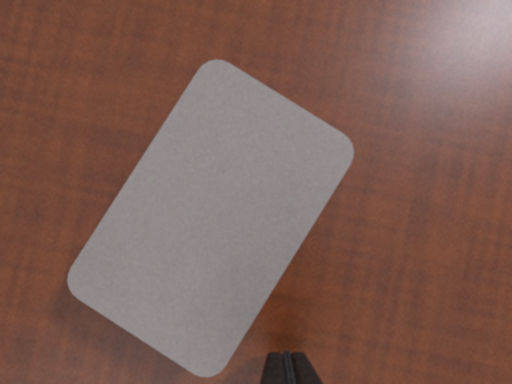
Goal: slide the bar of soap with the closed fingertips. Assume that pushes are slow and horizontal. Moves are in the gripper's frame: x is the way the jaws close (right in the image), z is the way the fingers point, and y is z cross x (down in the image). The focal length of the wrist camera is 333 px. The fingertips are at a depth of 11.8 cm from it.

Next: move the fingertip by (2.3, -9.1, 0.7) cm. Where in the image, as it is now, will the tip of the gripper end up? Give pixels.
(347, 106)

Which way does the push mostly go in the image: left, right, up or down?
up

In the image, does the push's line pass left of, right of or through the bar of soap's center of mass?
Right of it

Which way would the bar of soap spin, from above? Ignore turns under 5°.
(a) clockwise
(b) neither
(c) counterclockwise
c
